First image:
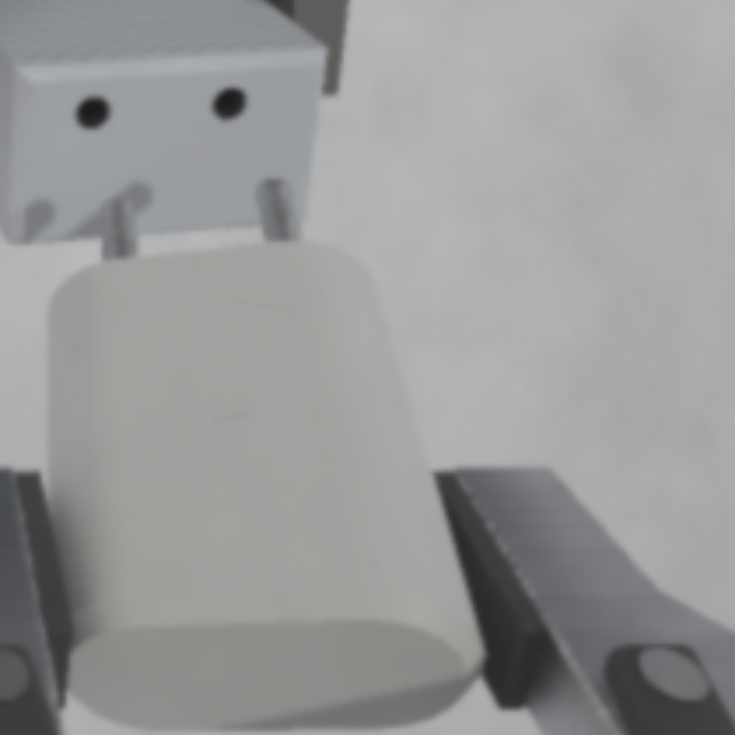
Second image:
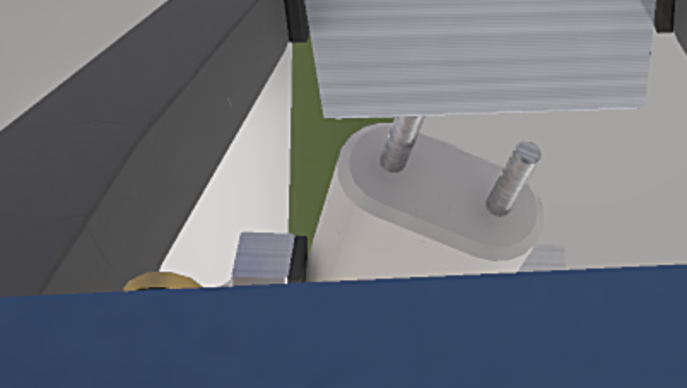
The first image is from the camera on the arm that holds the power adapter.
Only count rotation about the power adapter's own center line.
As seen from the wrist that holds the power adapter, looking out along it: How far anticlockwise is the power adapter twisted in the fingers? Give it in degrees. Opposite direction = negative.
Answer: 17

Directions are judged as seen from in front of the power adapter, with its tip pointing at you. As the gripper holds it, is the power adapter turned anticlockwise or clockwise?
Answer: clockwise

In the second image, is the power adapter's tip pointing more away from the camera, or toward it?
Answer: toward
